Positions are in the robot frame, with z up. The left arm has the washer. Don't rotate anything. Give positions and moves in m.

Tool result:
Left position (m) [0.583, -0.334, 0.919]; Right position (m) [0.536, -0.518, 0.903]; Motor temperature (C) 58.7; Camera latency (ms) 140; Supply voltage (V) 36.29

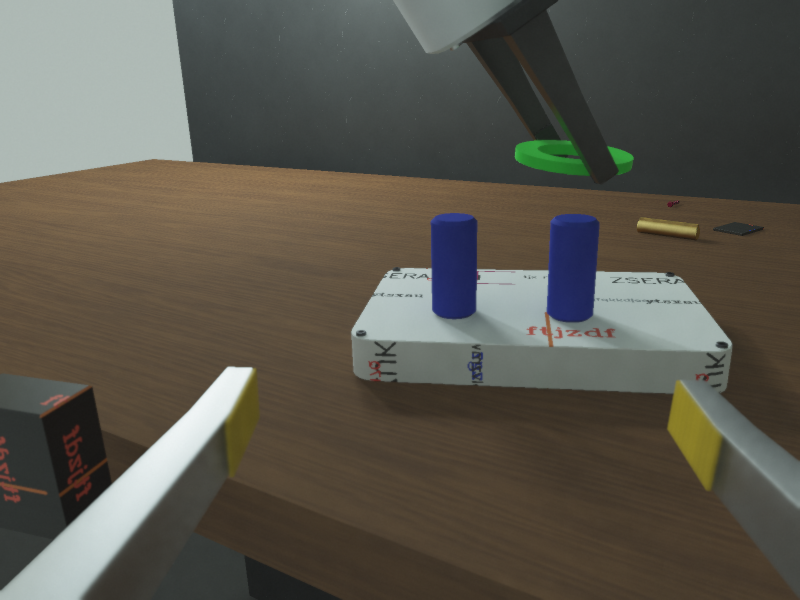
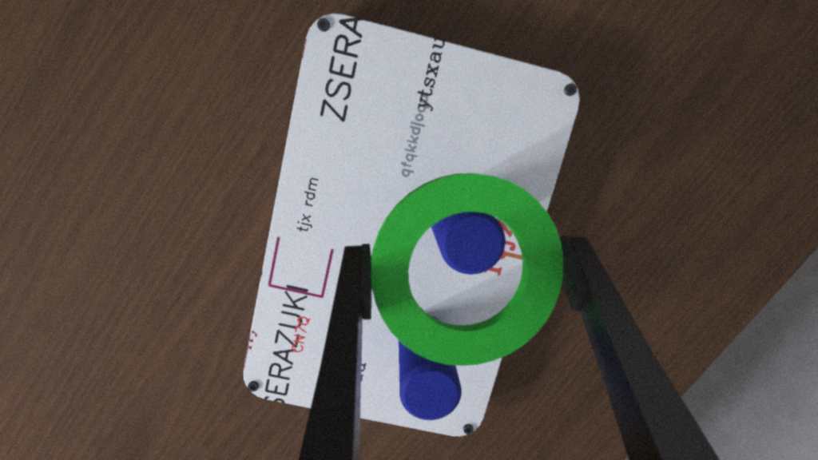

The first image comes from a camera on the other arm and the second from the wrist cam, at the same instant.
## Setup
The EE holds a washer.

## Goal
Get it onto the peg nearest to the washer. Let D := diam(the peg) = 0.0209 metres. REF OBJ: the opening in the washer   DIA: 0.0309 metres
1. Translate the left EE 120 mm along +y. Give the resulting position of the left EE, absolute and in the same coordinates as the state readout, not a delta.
[0.583, -0.214, 0.919]
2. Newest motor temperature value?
58.7 C
